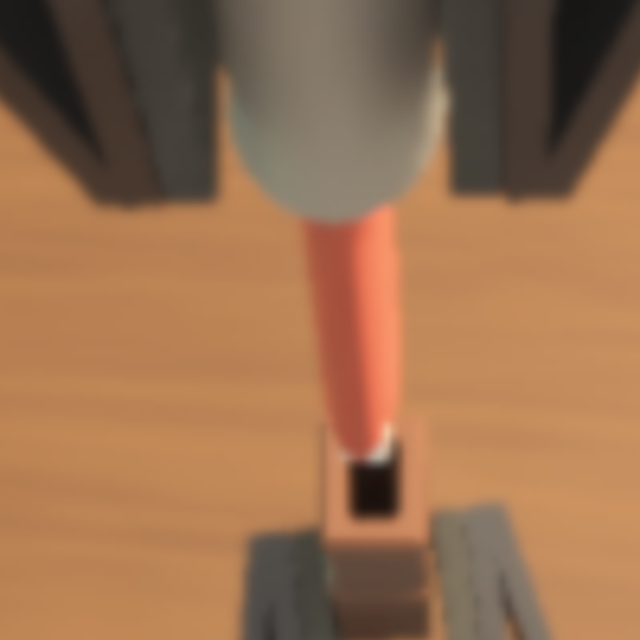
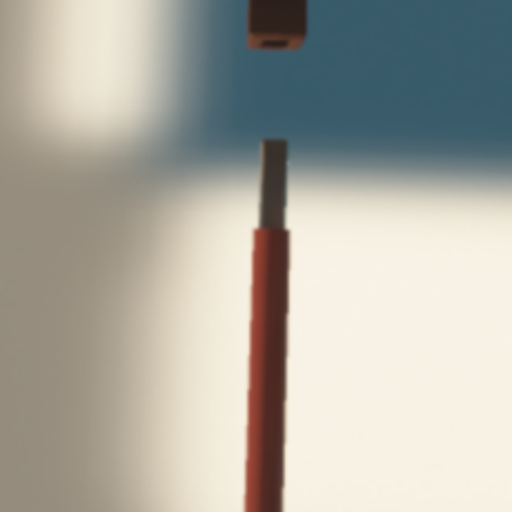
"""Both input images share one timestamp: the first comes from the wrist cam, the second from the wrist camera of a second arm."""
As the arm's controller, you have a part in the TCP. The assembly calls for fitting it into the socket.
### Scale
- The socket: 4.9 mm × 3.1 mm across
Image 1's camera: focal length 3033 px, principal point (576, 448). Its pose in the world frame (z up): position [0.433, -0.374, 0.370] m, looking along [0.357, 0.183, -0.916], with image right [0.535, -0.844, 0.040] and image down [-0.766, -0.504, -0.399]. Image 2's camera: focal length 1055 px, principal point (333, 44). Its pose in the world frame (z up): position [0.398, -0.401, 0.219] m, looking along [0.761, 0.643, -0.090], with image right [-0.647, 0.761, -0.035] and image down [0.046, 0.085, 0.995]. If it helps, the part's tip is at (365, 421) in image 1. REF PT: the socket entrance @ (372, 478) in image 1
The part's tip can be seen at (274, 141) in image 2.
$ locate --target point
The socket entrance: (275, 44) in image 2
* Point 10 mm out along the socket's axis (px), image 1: (365, 422)
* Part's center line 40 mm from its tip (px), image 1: (336, 110)
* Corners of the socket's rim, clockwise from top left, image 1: (345, 438), (398, 437), (399, 519), (345, 520)
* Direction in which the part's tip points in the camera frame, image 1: [-0.04, 0.32, 0.95]
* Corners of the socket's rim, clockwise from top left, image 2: (262, 39), (291, 40), (288, 48), (260, 47)
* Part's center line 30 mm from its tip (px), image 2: (265, 439)
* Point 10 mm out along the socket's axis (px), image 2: (274, 137)
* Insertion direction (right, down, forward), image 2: [0.01, -0.98, 0.18]
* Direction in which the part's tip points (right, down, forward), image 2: [0.02, -0.98, 0.18]
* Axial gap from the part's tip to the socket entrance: 10.4 mm
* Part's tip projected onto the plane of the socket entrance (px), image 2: (275, 44)
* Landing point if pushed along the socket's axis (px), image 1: (372, 479)
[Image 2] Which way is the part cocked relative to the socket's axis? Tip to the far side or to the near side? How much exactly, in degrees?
0°
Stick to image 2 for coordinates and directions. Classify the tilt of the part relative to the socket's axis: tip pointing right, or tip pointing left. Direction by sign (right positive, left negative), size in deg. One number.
1
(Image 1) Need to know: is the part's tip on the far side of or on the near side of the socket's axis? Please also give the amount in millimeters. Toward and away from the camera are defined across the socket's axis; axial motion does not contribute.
Near side, 0.1 mm
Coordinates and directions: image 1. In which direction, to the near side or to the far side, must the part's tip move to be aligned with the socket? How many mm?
Far side, 0.1 mm
